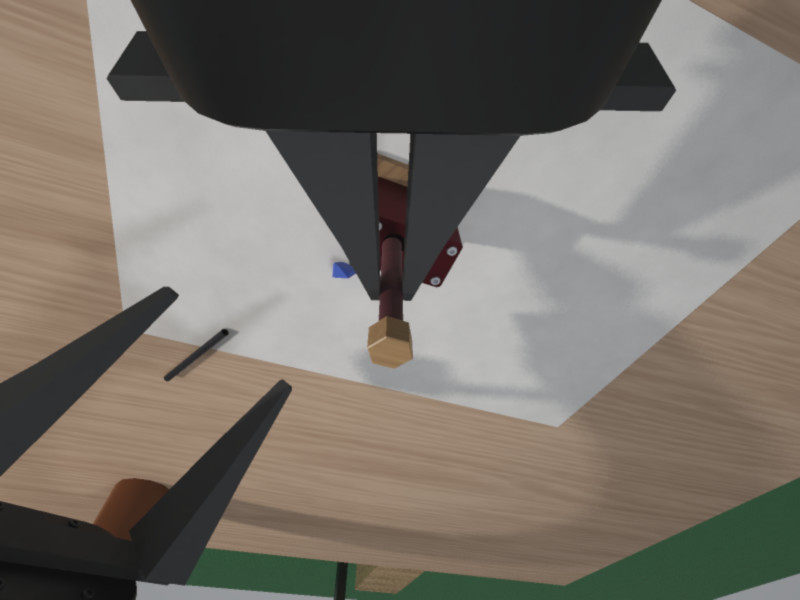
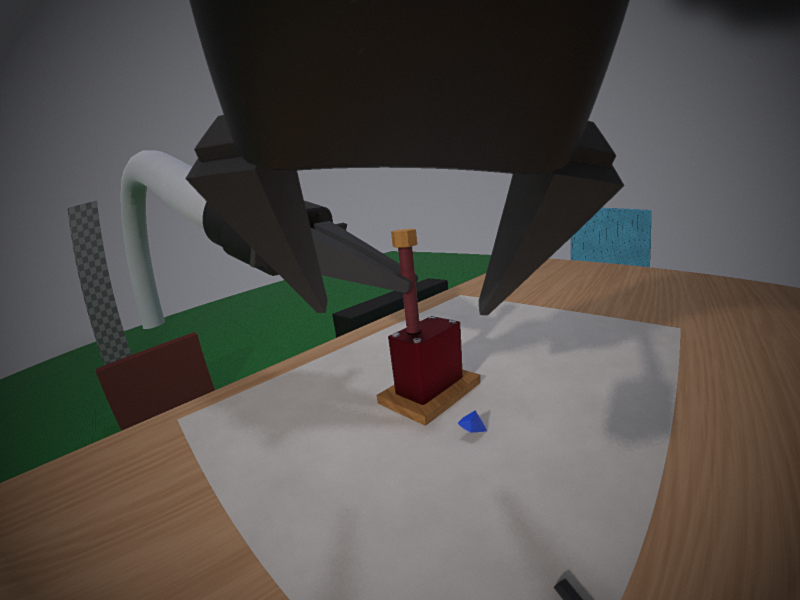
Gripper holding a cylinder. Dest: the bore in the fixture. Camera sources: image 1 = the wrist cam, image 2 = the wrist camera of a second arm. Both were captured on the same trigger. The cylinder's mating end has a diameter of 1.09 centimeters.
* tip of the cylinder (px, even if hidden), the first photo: [391, 244]
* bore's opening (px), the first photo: [394, 243]
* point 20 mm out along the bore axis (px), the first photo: [394, 264]
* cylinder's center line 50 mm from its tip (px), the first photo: [391, 301]
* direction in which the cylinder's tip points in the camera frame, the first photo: [0.00, -0.63, 0.78]
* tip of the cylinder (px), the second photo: [413, 332]
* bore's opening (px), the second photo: [414, 331]
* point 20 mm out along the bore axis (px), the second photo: [411, 308]
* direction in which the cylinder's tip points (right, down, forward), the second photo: [0.10, 0.95, 0.29]
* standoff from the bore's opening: 0 mm
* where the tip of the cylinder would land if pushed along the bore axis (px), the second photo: [413, 332]
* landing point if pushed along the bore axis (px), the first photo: [391, 244]
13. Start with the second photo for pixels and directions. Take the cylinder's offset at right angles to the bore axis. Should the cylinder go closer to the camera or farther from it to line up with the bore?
Farther
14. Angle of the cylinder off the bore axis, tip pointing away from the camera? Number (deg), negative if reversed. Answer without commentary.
0
